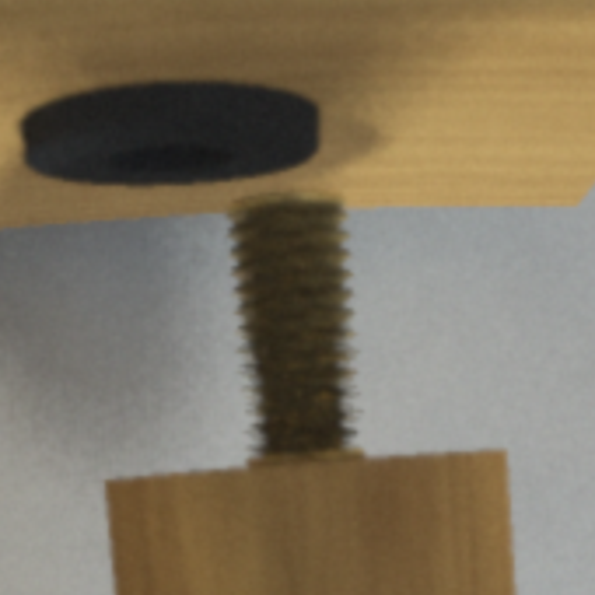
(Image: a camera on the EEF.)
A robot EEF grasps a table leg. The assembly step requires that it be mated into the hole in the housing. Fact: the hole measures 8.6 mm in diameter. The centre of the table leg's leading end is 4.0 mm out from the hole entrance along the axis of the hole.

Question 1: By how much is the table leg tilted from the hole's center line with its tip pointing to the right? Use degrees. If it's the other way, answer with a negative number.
-3
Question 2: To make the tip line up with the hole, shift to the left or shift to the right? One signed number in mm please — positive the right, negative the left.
-7
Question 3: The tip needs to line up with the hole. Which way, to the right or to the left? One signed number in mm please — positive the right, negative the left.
-7
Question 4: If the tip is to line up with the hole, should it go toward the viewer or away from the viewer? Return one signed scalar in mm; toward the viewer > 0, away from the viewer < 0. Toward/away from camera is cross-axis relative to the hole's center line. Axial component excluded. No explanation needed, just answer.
-4
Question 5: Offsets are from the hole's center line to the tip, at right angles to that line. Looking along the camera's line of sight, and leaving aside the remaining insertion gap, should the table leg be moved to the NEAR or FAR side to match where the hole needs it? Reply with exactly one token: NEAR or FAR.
FAR
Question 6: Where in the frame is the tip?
(286, 200)
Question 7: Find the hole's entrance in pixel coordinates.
(171, 159)
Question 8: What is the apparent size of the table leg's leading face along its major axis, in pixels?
121 px
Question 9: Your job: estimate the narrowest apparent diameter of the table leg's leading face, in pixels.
18 px
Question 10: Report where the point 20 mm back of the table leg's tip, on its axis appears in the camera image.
(309, 508)
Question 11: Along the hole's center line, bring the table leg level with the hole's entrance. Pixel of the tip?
(284, 141)
